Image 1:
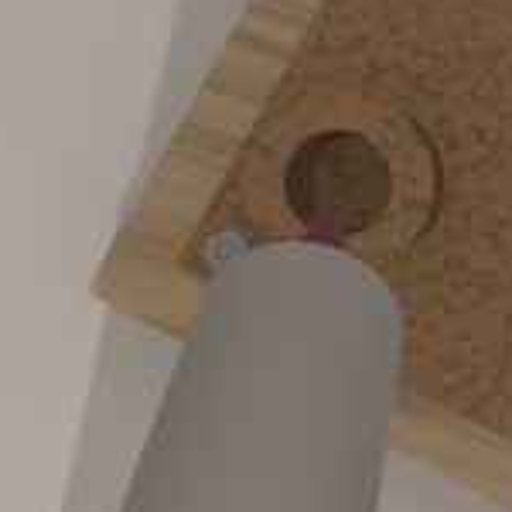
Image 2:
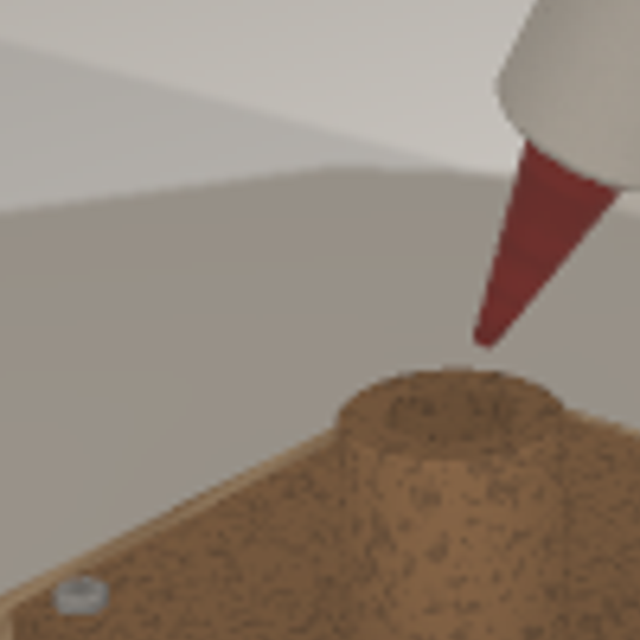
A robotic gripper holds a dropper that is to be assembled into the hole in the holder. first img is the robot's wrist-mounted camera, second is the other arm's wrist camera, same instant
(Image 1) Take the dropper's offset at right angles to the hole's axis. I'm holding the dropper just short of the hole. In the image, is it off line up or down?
down

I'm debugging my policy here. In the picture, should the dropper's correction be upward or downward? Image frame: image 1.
Upward

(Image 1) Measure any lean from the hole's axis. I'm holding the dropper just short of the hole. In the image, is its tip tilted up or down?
Up

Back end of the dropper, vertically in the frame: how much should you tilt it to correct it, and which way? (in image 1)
26°, up

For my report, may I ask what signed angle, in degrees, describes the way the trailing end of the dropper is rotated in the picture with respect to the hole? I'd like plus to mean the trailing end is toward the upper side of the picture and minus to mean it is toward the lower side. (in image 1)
-26°
